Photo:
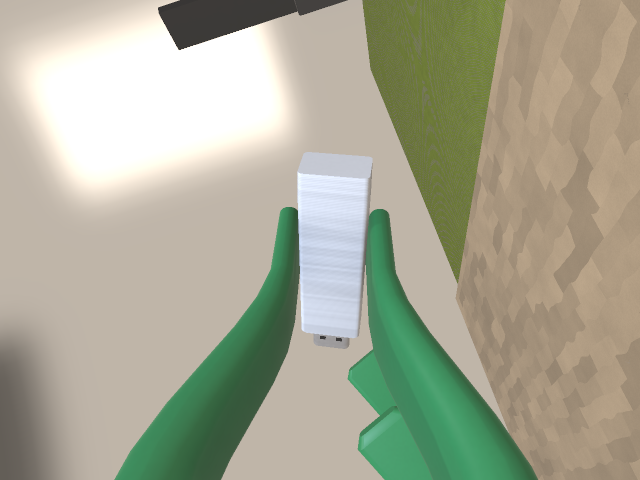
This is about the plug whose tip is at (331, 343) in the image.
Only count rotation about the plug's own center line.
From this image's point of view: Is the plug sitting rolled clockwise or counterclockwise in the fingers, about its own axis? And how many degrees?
Clockwise, 6 degrees
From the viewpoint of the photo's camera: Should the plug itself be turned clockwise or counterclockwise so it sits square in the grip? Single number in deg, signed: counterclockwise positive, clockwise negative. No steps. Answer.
6
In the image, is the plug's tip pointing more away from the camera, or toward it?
Away
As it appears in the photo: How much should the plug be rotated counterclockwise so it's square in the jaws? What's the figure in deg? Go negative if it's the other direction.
6
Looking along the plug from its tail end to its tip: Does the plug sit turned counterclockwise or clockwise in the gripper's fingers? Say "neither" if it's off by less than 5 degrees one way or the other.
Clockwise
